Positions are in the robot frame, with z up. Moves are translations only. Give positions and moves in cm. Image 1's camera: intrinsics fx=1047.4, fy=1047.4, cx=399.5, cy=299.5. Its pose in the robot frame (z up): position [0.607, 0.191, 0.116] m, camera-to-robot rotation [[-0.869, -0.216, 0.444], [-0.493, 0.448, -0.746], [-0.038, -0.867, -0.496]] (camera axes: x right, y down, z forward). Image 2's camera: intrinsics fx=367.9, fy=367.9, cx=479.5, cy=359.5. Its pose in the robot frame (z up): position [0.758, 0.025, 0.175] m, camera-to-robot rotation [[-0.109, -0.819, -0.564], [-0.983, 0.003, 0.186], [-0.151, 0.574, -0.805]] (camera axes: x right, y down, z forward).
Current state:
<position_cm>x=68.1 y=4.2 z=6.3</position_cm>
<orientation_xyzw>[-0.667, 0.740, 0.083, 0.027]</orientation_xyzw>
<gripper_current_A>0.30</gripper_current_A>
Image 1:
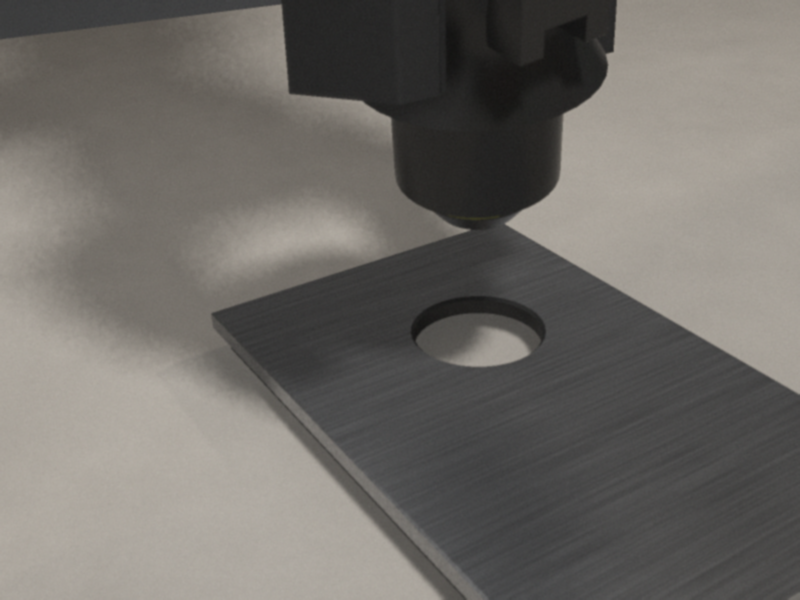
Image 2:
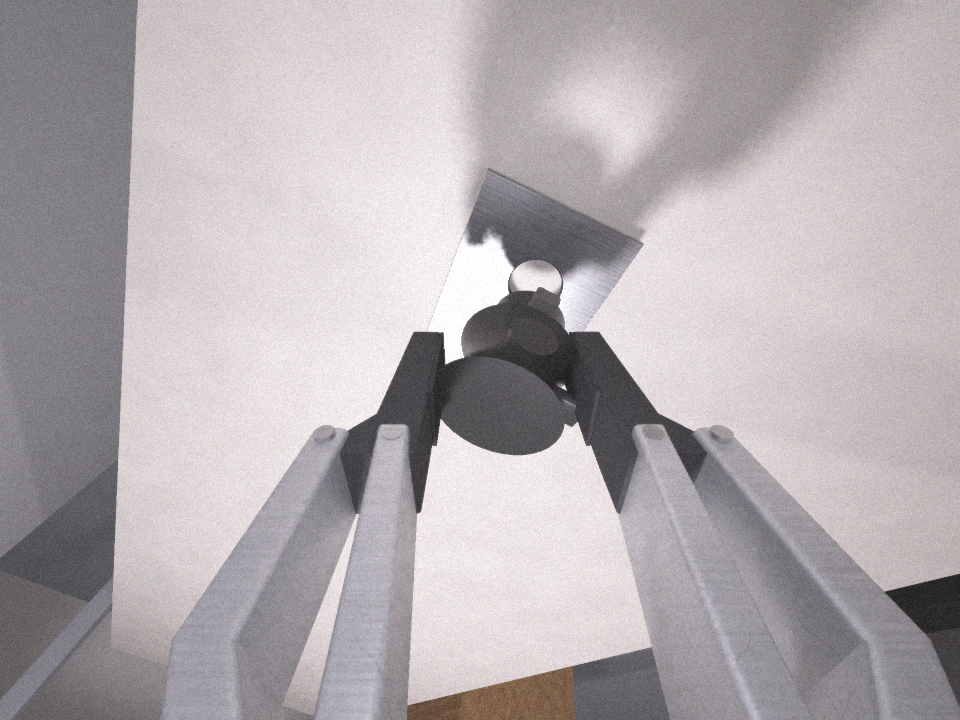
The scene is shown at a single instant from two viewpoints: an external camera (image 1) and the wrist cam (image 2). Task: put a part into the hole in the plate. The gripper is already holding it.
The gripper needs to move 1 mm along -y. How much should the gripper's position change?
x=0.0 y=-0.1 z=0.0
